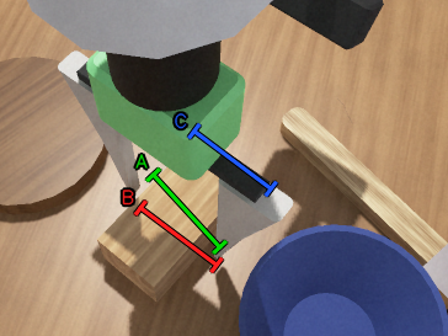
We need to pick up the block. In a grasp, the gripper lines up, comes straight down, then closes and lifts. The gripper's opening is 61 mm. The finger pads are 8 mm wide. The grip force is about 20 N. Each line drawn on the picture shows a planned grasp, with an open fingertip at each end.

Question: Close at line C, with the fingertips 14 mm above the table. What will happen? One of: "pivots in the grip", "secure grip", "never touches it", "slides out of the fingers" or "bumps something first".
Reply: never touches it
